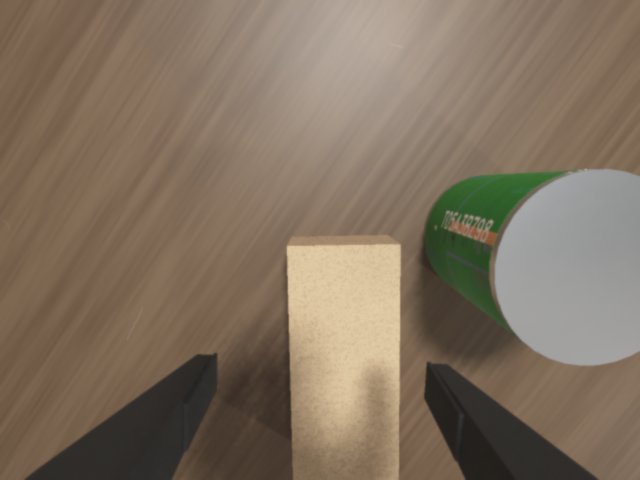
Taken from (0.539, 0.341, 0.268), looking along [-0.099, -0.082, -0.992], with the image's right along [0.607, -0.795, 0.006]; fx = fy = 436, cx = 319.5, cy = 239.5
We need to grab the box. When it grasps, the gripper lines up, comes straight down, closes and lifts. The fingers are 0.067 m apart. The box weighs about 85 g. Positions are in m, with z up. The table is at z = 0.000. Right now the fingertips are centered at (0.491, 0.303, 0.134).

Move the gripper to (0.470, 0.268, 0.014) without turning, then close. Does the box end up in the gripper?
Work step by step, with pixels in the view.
Open fingertips: (288, 345) and (399, 349)
Their height above the table: 0.014 m
Way in: clear.
The fingers overlap it by 0.028 m from their tips.
Width at the pads: 0.059 m
Once gripped, the pads press on it head-on.
Weight: about 85 g
Center of mass: (342, 355), 0.002 m horizontally from the middle of where it's gripped
The pads can hold that.
Answer: Yes

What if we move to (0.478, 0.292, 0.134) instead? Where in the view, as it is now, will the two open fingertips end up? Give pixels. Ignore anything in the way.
(221, 420) and (425, 428)

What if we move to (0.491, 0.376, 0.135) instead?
(23, 235) and (242, 244)
